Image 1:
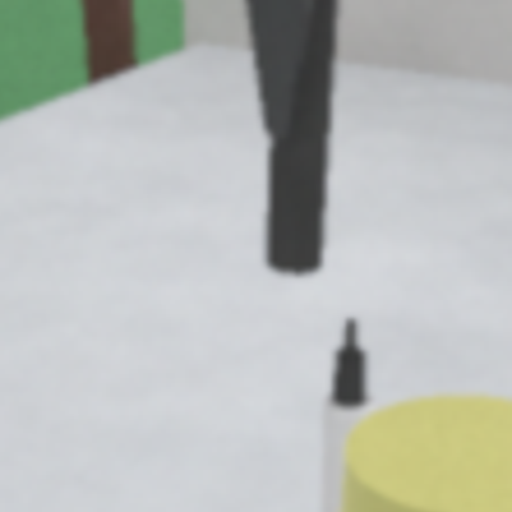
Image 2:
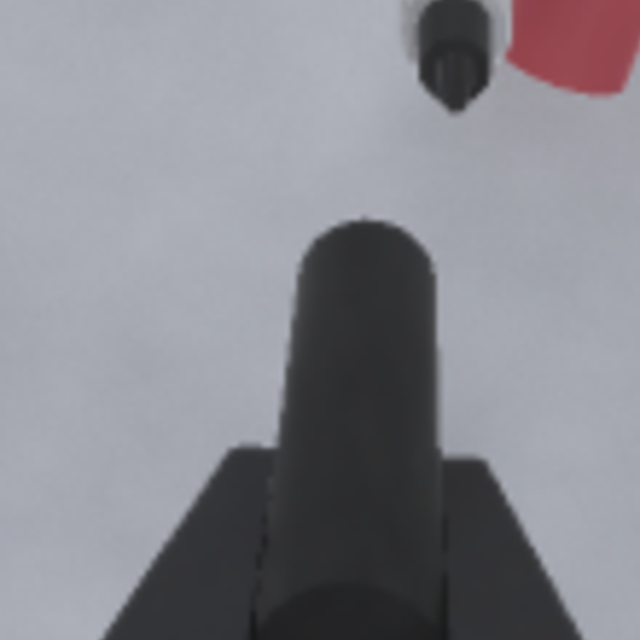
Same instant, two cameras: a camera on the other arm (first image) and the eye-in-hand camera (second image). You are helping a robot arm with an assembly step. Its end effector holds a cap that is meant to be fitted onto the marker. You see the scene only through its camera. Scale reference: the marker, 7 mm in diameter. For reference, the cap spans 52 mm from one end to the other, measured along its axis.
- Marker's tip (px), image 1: [351, 320]
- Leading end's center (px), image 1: [293, 264]
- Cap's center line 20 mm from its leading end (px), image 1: [298, 164]
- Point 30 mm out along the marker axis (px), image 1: [354, 166]
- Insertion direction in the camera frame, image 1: [-0.04, 0.85, 0.53]
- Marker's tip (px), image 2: [455, 102]
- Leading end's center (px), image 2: [366, 281]
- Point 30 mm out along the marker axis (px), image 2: [457, 270]
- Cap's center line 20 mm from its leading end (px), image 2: [360, 399]
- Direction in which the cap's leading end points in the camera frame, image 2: [0.01, -0.32, 0.95]
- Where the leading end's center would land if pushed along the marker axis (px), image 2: [369, 241]
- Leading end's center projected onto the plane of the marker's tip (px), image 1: [293, 299]
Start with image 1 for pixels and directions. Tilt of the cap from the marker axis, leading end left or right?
Left
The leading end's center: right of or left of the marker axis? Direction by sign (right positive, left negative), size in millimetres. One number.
-11.3
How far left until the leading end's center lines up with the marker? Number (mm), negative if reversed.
-11.3
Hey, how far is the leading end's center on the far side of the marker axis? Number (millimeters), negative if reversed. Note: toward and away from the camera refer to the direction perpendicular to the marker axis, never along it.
9.8
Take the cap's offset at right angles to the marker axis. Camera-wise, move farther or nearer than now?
Nearer
